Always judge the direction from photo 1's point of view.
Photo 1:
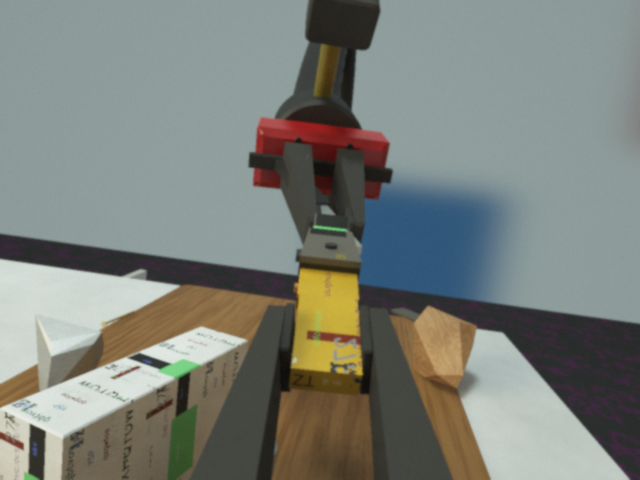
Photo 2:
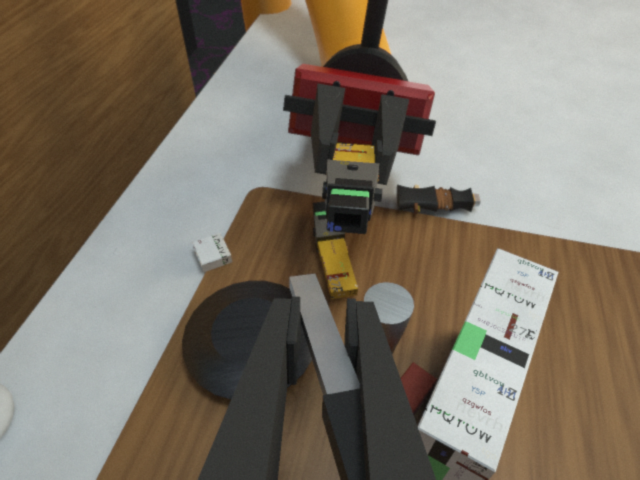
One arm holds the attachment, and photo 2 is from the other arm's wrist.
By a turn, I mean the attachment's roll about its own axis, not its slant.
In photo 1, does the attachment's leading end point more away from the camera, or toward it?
Away
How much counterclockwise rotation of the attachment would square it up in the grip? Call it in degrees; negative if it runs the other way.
6
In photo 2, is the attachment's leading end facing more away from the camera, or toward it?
Toward
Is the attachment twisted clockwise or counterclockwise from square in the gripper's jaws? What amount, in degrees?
Clockwise, 6°
